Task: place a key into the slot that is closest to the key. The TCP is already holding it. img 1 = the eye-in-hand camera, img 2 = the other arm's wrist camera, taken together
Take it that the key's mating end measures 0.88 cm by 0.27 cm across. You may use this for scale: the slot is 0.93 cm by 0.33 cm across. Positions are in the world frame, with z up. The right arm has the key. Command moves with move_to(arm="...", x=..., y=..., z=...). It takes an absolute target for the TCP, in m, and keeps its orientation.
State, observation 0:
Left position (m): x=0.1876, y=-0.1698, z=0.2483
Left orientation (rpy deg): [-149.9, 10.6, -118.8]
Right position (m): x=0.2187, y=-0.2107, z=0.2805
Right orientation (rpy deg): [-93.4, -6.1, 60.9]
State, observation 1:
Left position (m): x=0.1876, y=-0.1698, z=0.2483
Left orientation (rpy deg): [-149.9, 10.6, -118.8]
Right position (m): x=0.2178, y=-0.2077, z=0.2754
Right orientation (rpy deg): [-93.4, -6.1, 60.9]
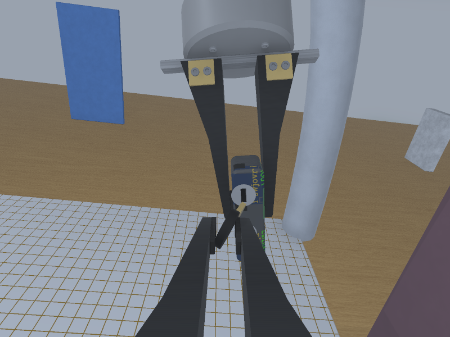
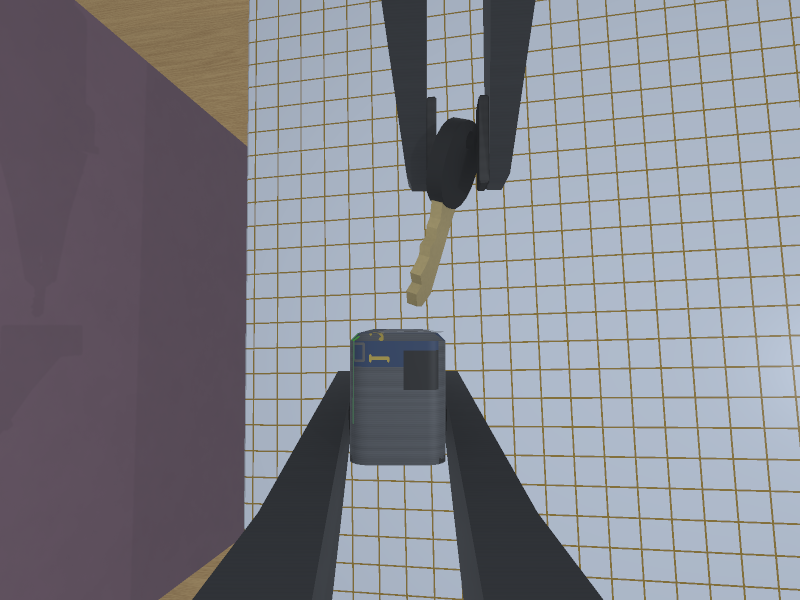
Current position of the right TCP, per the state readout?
x=0.2178, y=-0.2077, z=0.2754
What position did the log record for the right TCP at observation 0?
x=0.2187, y=-0.2107, z=0.2805
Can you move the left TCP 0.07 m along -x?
move_to(arm="left", x=0.1176, y=-0.1698, z=0.2483)
